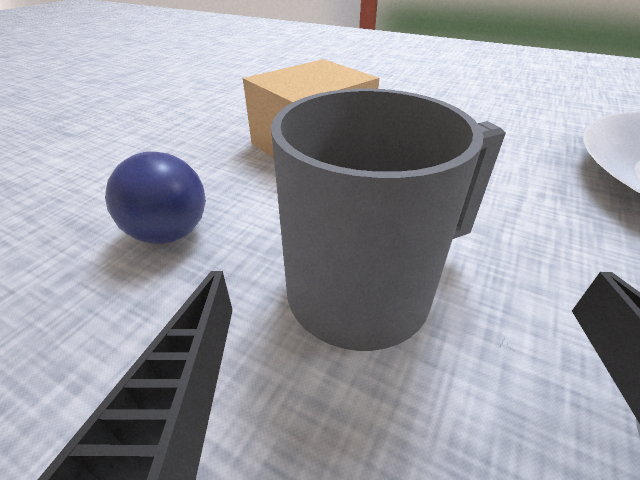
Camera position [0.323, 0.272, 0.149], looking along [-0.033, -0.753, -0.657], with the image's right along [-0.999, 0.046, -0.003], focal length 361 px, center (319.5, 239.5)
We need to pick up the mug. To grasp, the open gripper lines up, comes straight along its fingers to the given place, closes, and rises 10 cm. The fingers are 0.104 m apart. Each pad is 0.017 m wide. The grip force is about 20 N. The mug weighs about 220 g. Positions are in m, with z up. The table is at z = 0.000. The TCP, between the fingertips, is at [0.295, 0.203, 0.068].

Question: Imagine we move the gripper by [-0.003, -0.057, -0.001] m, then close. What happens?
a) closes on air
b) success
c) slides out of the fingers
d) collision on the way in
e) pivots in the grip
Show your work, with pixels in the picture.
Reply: Open fingertips: [257, 187] and [508, 187]
Their height above the table: 0.067 m
Way in: clear.
The fingers overlap it by 0.034 m from their tips.
Width at the pads: 0.076 m
Once gripped, the pads press on it about 10° from head-on.
Weight: about 220 g
Center of mass: [375, 228]
The pads can hold that.
Answer: b

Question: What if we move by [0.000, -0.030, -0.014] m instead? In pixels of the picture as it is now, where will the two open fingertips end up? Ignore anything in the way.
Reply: [245, 254] and [520, 254]

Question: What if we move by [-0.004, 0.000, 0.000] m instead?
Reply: [242, 291] and [599, 291]

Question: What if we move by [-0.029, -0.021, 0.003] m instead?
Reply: [324, 234] and [638, 234]

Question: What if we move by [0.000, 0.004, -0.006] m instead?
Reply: [229, 315] and [582, 316]

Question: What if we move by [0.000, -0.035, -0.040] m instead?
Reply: [255, 290] and [493, 291]

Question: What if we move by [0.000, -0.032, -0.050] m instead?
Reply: [257, 310] and [488, 311]
